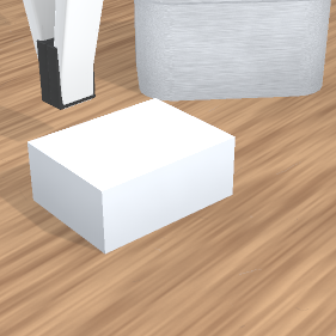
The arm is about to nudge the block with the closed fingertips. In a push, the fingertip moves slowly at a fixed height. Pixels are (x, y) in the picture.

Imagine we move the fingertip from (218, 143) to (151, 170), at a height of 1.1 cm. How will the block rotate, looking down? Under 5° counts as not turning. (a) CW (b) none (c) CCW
b
